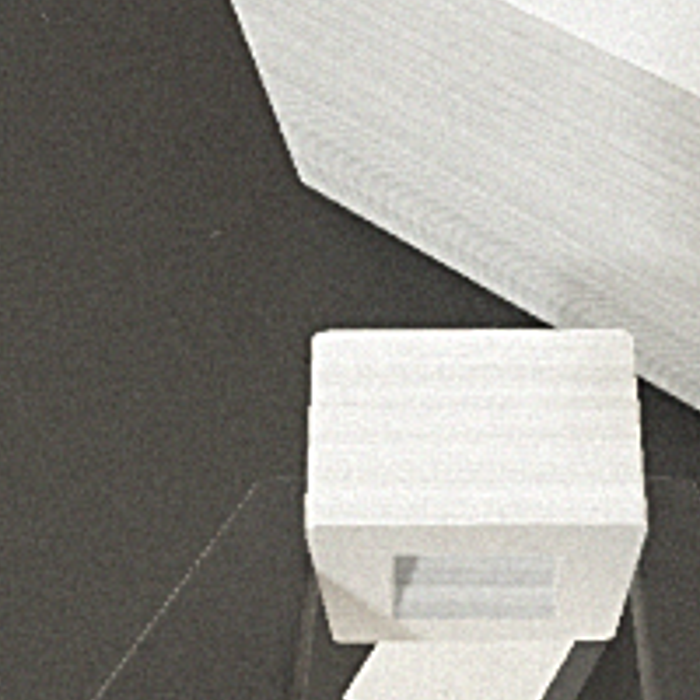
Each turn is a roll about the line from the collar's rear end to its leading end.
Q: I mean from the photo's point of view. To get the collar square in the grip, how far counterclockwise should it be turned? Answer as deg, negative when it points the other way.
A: 1
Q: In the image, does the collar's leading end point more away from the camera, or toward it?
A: away
